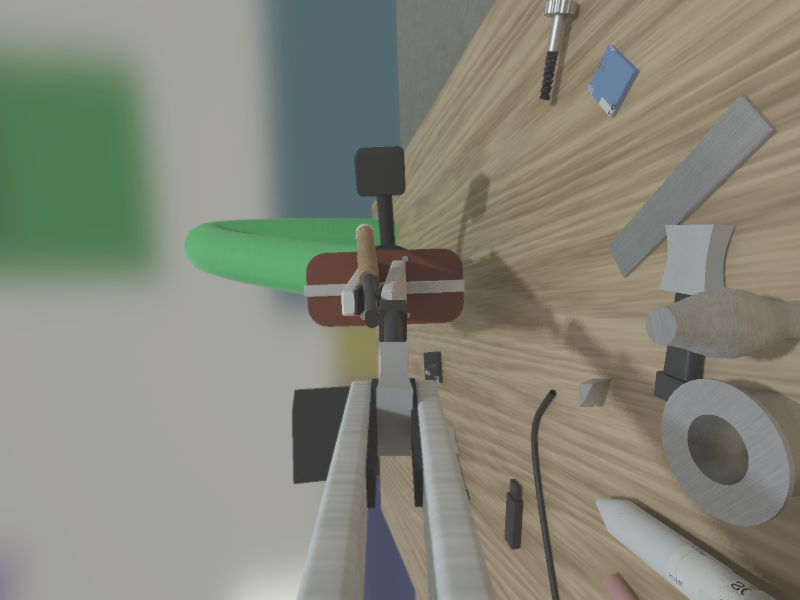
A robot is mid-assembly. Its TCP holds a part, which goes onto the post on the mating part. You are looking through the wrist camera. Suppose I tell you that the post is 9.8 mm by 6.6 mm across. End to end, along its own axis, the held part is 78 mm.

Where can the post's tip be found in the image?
(372, 318)
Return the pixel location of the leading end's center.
(392, 315)
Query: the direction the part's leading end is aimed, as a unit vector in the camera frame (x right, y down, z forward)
[-0.02, -0.38, 0.92]
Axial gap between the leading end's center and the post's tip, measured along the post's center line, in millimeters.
3 mm
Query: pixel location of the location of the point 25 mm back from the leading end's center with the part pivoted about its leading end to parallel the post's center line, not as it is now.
(397, 345)
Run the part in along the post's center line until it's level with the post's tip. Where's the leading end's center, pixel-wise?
(392, 312)
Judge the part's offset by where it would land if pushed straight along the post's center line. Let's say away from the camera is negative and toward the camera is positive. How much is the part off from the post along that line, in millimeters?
+2 mm
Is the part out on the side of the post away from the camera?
No
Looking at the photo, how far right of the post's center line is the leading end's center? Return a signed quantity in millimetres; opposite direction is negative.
10
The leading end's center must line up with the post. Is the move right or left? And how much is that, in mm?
10 mm left
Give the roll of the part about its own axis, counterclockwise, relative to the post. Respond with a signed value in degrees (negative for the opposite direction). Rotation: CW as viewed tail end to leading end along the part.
-1
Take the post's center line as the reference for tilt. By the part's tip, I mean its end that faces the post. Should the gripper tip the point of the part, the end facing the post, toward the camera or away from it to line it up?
Toward the camera
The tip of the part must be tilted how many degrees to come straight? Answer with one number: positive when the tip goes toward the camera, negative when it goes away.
+6°
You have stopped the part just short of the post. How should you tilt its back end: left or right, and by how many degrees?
Right, 4°
